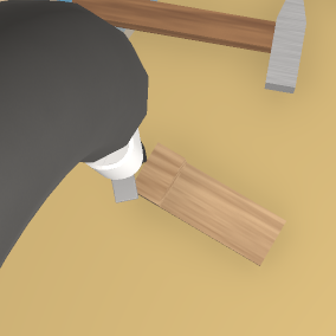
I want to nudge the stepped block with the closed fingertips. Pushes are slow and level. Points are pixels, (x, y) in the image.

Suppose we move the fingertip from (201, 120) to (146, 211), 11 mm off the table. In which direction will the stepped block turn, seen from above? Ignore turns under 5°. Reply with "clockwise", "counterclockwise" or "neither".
counterclockwise
